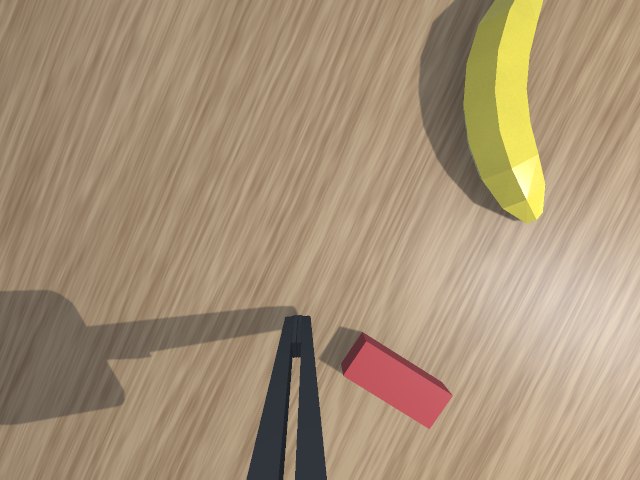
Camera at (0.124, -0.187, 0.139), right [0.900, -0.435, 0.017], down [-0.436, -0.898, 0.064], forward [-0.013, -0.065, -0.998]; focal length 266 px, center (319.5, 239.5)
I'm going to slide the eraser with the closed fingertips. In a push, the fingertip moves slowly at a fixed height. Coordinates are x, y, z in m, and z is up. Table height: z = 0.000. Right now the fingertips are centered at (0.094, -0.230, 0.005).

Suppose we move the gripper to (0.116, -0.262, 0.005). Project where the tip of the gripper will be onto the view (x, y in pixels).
(364, 358)

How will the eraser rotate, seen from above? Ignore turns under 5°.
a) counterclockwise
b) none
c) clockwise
b

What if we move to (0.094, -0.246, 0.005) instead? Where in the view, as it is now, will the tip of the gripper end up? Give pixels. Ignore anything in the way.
(312, 350)
